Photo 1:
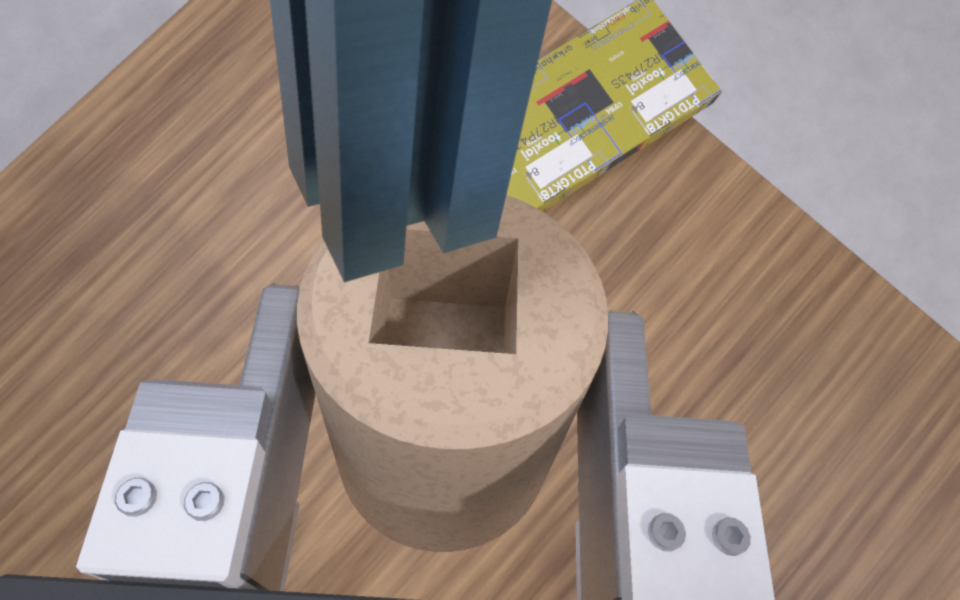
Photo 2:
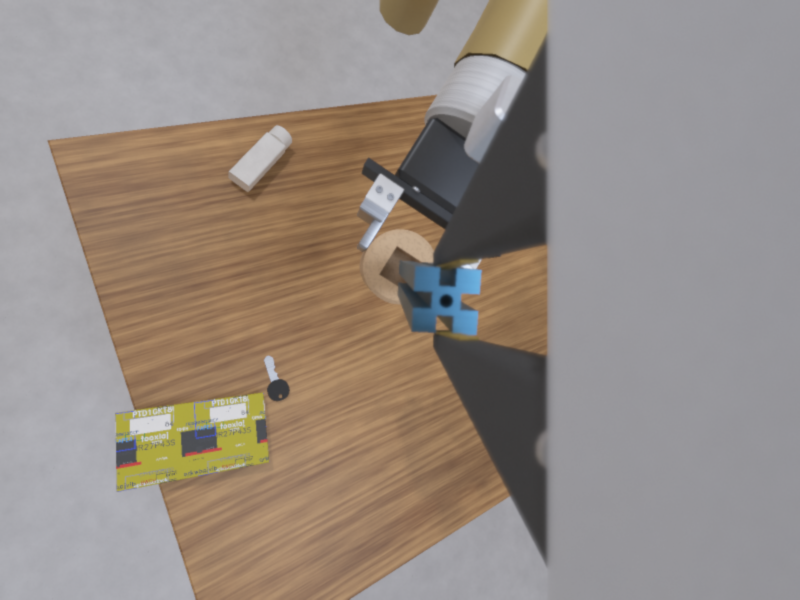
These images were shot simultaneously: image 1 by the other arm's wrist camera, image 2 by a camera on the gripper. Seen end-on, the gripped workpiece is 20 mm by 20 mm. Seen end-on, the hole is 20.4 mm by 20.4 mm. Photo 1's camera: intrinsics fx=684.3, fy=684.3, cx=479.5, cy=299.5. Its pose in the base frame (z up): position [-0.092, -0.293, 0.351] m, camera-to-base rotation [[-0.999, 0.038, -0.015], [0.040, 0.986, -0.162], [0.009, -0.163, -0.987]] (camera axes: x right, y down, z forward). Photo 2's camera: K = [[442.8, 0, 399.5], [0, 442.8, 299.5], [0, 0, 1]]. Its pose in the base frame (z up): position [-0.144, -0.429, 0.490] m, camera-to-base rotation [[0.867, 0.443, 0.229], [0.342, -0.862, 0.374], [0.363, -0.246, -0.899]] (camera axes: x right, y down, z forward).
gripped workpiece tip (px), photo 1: [391, 202]
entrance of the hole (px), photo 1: [447, 287]
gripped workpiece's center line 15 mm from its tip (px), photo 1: [396, 105]
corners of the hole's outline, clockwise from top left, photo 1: [386, 227], [518, 238], [516, 354], [368, 343]
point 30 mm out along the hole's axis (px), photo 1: [457, 134]
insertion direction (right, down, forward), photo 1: [-0.07, 0.54, 0.84]
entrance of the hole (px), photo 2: [402, 269]
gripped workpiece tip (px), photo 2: [415, 279]
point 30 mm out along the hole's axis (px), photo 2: [409, 269]
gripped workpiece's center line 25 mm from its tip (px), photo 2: [419, 281]
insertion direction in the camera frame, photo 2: [-0.13, -0.08, 0.99]
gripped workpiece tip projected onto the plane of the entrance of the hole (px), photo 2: [411, 278]
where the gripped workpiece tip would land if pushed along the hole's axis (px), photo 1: [395, 275]
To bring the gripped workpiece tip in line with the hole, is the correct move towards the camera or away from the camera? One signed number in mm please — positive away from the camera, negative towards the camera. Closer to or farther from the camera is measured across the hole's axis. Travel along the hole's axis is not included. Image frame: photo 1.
-2.1
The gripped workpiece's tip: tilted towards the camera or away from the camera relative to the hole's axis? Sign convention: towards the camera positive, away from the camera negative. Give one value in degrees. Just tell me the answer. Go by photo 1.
3
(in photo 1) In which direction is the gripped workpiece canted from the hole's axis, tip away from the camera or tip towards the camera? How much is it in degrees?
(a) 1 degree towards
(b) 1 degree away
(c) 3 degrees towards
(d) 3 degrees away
c
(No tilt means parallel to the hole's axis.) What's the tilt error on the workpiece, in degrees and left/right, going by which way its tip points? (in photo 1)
4° left
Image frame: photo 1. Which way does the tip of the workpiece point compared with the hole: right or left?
Left
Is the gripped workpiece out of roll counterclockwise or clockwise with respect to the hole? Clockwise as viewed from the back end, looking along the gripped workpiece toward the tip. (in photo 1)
counterclockwise
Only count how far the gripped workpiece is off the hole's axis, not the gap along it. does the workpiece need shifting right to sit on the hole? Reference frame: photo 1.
yes
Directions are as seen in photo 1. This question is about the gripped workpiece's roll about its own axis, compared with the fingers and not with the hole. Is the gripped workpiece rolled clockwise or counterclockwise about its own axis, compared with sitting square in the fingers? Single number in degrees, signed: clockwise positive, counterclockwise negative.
3
